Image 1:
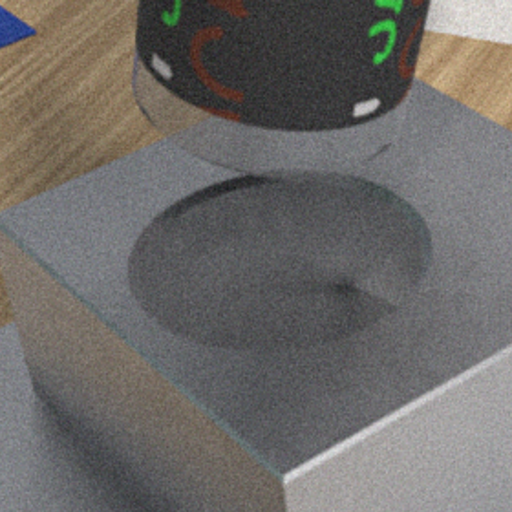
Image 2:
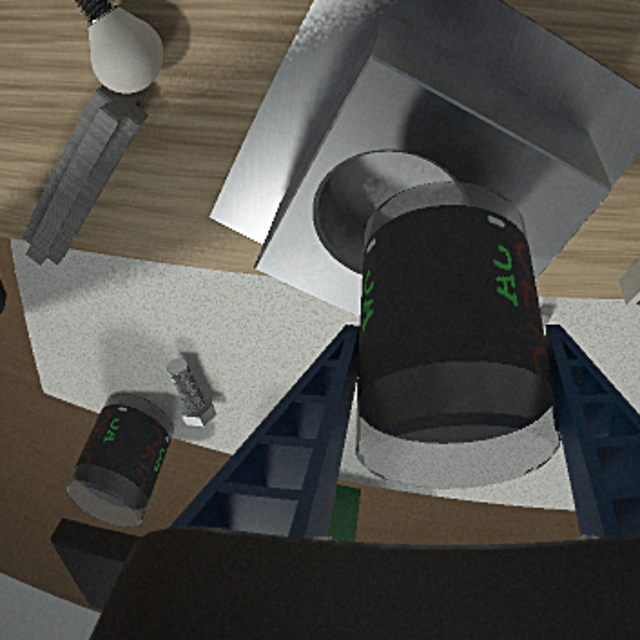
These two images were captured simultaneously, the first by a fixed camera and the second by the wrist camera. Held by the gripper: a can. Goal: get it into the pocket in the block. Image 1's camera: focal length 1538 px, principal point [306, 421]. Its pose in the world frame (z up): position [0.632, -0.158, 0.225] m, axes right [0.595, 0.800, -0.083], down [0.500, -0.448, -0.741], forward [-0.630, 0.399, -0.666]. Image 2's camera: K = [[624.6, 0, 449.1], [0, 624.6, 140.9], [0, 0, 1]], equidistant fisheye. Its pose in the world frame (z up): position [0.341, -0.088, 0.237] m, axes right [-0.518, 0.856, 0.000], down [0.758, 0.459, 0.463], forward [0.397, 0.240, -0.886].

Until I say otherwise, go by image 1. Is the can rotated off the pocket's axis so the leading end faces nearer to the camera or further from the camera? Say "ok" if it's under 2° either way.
further
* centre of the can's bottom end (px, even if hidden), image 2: [445, 234]
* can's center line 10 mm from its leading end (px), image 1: [275, 53]
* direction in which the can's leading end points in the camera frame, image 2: [-0.05, -0.65, 0.76]
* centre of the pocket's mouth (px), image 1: [278, 254]
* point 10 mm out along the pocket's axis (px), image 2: [389, 238]
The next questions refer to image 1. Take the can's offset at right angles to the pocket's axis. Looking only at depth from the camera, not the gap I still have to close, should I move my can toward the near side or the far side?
Toward the near side.
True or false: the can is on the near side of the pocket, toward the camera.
False
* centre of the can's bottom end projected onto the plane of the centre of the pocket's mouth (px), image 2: [445, 200]
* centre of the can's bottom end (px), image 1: [267, 104]
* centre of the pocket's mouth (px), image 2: [391, 220]
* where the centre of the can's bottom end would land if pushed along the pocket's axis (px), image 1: [277, 191]
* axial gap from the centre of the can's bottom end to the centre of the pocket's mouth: 18 mm
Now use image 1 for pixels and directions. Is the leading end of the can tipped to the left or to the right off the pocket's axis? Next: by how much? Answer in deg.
left, 13°
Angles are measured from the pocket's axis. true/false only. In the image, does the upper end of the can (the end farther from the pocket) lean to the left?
false
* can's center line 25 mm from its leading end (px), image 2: [449, 304]
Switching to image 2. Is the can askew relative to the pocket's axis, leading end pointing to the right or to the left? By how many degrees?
left, 4°
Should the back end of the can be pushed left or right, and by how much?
Left, 4°
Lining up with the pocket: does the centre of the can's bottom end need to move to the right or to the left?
left
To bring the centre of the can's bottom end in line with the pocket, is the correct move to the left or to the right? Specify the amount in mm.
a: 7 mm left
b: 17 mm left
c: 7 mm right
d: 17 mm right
b
